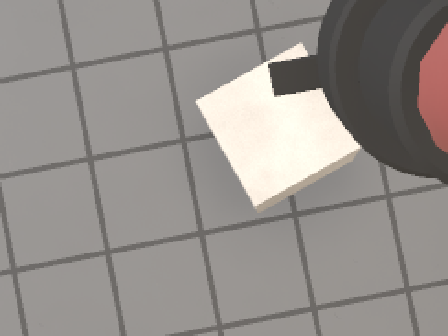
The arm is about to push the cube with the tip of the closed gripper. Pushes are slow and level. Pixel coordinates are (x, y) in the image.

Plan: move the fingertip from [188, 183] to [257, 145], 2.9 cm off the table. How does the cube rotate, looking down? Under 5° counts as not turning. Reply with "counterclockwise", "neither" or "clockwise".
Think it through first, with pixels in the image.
In the image, it goes mostly right.
The center of mass is at [278, 132].
The push's line passes through the center of mass.
Pushing right, through the center of mass, slides it with almost no turn.
Answer: neither
